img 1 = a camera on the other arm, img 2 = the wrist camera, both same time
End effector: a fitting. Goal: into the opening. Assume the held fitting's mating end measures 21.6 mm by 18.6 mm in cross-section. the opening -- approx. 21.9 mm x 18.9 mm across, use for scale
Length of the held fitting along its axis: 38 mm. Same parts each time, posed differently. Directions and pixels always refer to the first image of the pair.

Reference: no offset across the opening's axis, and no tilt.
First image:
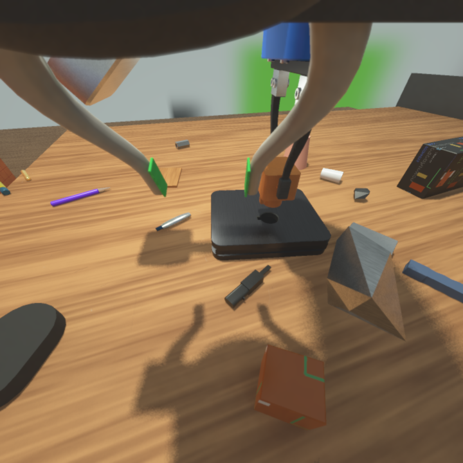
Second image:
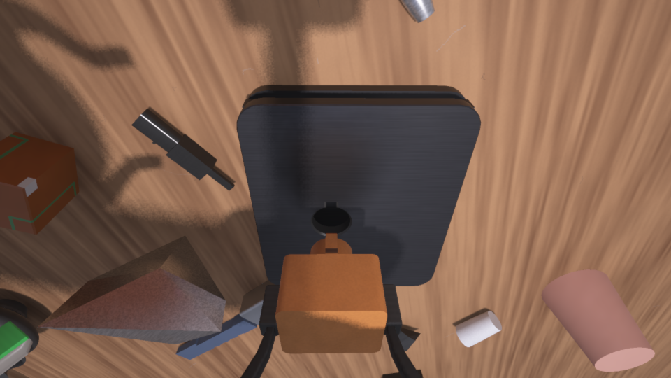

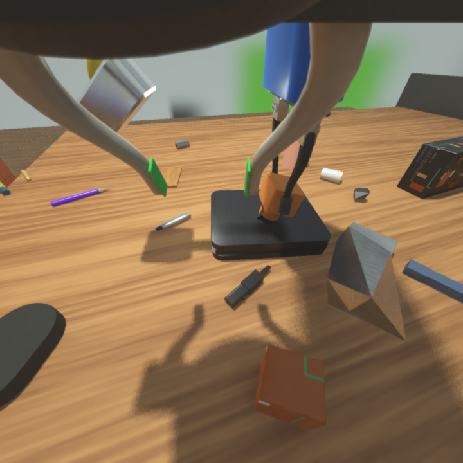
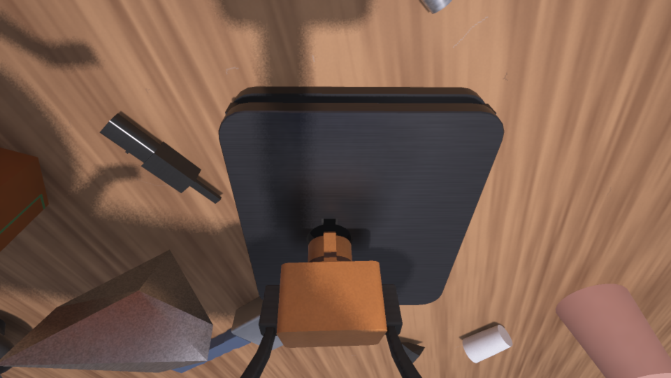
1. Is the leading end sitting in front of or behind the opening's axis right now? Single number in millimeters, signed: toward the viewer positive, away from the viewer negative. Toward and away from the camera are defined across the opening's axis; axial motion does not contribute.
0.0

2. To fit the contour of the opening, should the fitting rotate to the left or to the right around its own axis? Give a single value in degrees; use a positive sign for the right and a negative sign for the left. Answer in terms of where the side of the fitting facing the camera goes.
0

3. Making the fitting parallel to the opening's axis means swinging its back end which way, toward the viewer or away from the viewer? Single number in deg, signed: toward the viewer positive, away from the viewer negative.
6
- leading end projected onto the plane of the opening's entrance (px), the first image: (269,217)

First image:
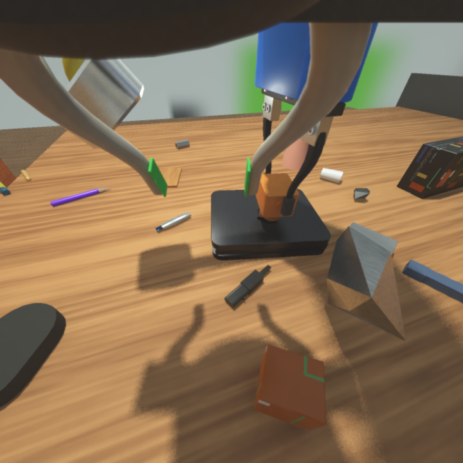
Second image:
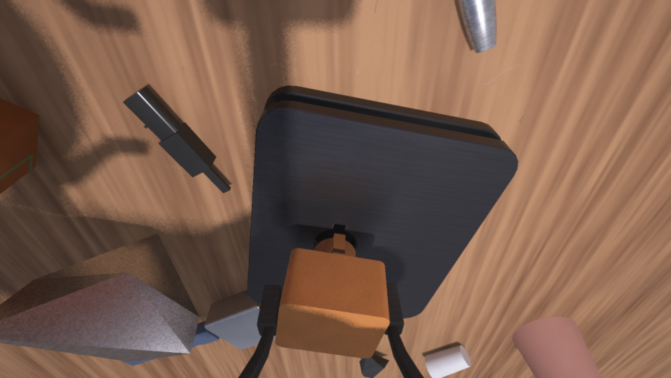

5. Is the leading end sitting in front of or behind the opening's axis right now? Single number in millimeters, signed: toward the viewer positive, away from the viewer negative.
-1.2

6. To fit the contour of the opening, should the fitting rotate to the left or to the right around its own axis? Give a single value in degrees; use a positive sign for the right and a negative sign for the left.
-2

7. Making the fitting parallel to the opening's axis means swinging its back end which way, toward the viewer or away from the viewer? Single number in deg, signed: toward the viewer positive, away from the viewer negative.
-4
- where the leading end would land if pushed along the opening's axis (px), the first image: (270,217)

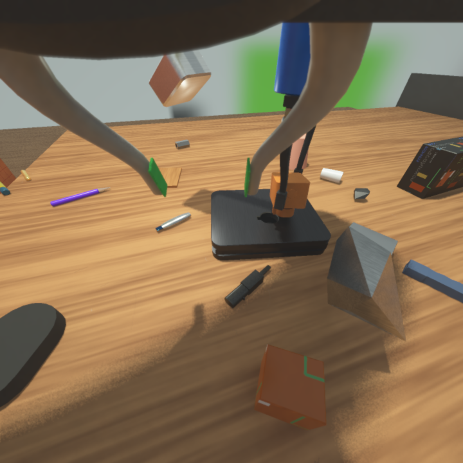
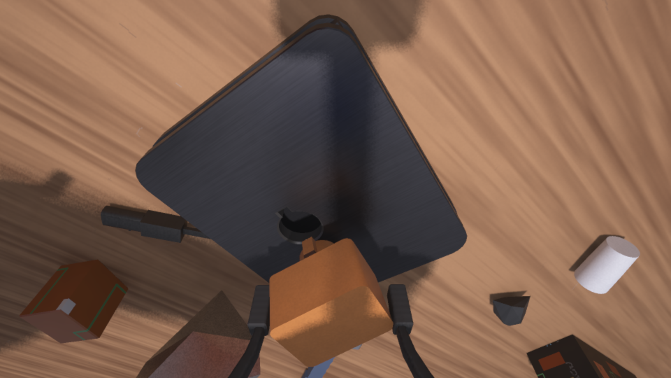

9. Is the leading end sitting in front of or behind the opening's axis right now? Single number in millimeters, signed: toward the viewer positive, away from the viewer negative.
-5.2

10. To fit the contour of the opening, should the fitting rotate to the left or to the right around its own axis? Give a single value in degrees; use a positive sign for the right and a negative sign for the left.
8

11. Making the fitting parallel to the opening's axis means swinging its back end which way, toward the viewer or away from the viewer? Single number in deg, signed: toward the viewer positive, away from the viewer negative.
11
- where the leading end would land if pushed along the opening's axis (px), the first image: (283,217)

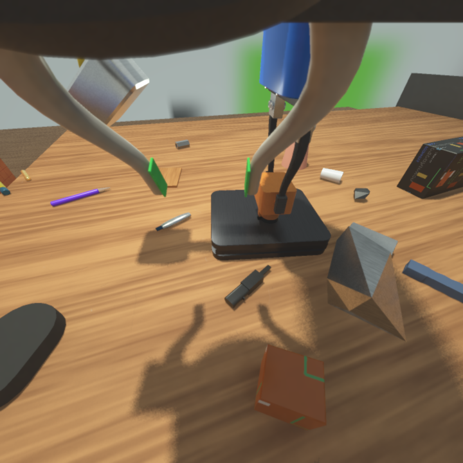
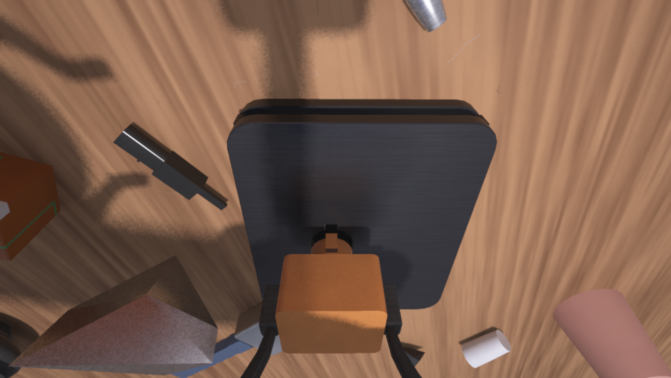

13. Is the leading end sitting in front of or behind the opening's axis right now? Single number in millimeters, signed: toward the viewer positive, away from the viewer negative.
0.0

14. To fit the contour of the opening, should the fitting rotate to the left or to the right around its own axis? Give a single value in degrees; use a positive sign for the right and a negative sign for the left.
0

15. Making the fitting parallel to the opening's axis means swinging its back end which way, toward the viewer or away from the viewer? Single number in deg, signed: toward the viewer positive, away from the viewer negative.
0
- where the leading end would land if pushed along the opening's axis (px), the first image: (269,217)
